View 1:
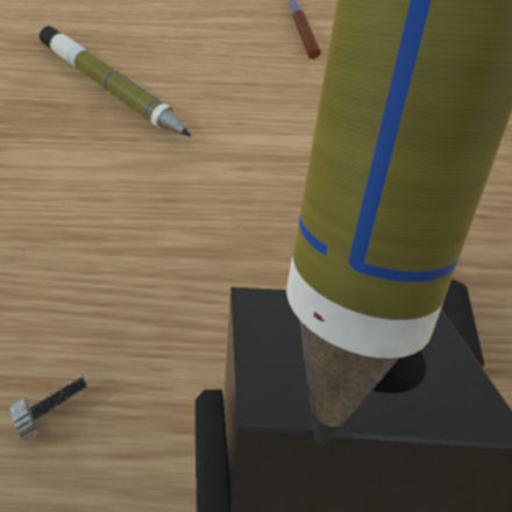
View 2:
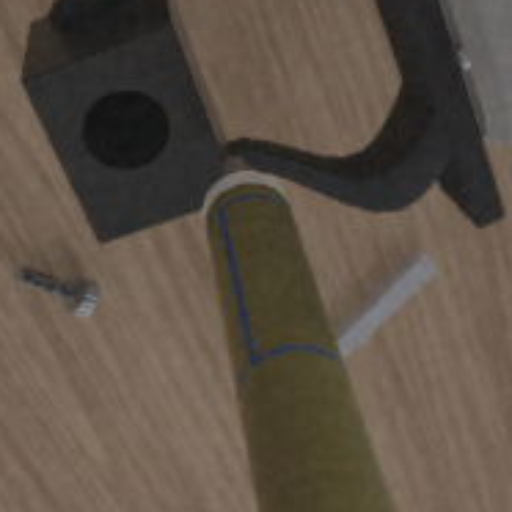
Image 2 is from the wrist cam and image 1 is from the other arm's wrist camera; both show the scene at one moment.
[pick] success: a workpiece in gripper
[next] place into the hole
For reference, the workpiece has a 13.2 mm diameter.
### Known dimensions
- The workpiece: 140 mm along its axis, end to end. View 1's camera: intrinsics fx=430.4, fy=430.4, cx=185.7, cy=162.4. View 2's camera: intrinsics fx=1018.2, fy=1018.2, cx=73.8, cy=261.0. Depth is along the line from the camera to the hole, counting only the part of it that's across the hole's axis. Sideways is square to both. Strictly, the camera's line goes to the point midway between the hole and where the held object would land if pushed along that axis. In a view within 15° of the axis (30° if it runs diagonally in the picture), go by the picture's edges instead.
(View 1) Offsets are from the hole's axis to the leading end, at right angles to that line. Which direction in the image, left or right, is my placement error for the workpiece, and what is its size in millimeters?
Left, 3.4 mm
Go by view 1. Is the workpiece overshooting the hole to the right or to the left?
left
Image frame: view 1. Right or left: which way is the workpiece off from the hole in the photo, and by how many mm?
Left, 3.4 mm
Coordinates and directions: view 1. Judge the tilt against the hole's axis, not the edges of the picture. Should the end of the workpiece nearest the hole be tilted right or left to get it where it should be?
right
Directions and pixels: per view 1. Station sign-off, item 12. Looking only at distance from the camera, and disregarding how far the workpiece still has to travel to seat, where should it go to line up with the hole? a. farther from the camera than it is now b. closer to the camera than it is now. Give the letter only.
a
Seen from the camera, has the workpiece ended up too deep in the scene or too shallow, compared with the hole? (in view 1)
Too shallow
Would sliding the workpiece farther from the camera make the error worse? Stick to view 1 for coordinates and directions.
No
